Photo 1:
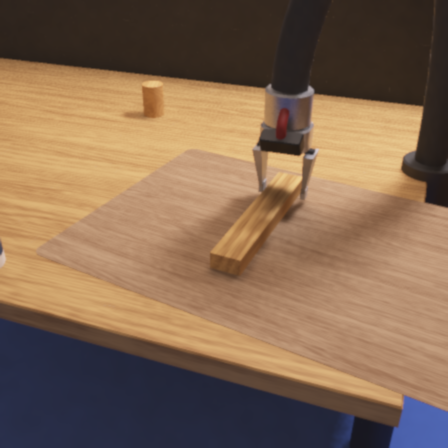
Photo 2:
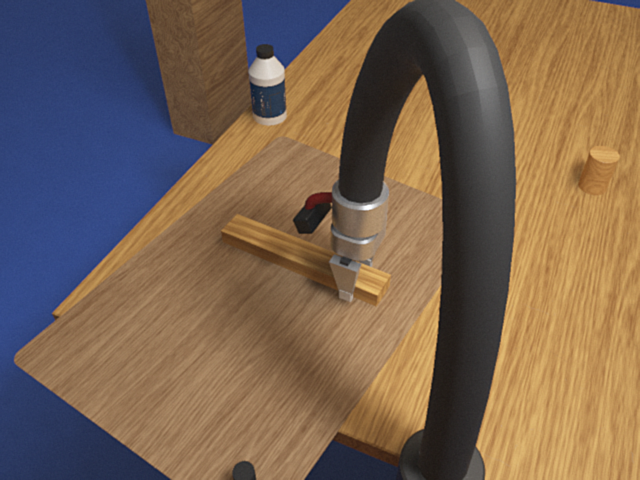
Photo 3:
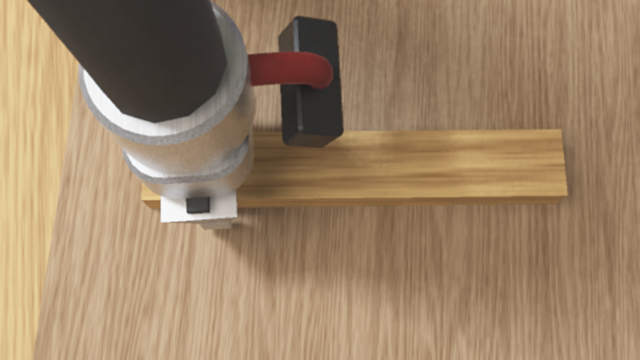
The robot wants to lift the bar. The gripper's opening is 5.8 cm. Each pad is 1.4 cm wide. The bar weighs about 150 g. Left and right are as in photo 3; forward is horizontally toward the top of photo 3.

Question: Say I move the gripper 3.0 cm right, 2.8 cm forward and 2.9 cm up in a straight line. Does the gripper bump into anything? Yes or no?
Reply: Yes
